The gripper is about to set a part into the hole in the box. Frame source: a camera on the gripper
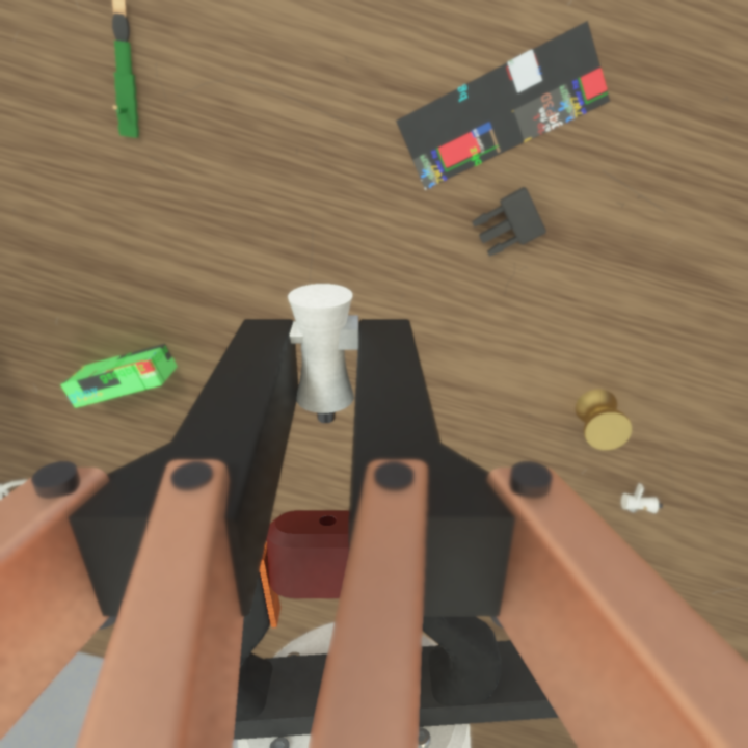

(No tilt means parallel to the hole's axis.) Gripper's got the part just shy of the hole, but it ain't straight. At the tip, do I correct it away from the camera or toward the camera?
Toward
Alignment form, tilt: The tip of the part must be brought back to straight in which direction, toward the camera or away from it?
The tip must be brought back 9° toward the camera.
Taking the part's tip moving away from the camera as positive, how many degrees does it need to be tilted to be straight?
-9°
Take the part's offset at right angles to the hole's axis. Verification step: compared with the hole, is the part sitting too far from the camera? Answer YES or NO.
NO
